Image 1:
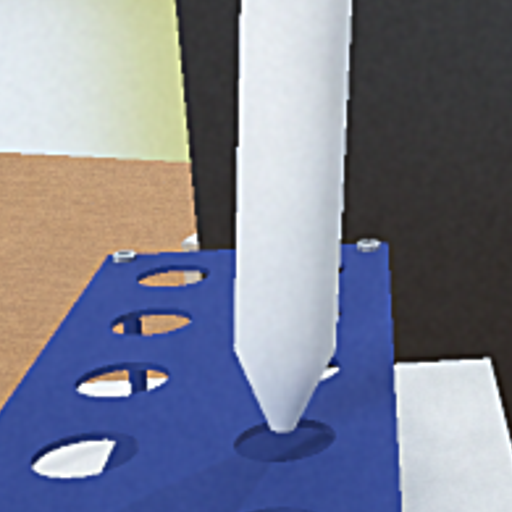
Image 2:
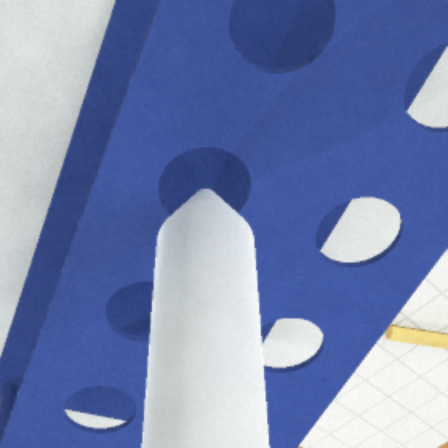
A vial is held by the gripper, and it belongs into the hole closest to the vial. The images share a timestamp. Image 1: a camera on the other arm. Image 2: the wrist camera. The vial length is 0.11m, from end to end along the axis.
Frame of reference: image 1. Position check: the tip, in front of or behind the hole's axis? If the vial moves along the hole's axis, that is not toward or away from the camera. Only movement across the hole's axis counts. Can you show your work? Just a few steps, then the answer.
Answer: Image 1: tip at [282, 426], hole at [285, 439]
Image 2: tip at [205, 198], hole at [204, 188]
Let g be the gap along the axis, d the offset away from image 1's camera, and s the offset to the right in image 1
s ≈ -0.3 mm
In image 1 it looks 2.4 mm out along the axis: 0.91 g + 0.42 d = 2.4
In image 2 it looks 2.1 mm out along the axis: 0.57 g + 0.75 d - 0.32 s = 2.1
Solving: g = 2.2 mm, d = 1.0 mm
Final answer: behind

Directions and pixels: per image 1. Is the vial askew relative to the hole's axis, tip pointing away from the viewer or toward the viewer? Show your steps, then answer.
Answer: If it were straight, the vial would be seen about 66° from end-on
It's seen about 63° from end-on
Its back end leans 66 - 63 = 3° toward the viewer, so its tip points away from the viewer
Final answer: away

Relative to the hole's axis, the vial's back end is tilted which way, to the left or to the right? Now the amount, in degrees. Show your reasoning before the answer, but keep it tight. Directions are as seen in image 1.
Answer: Tip at [282, 426]
50 mm back along its center line: [291, 170]
If it were straight, that would be at [263, 167]
The difference has a component of 27.8 px to the right
At about 5.84 px/mm, that's 27.8 / 5.84 = 4.8 mm
Its back end leans asin(4.8 / 50) = 6° that way, so its tip points to the left
Final answer: 6° right
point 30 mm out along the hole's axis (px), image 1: [273, 288]
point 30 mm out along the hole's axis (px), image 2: [218, 287]
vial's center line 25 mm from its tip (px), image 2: [205, 274]
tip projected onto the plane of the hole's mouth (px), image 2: [204, 192]
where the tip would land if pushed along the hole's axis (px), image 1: [283, 437]
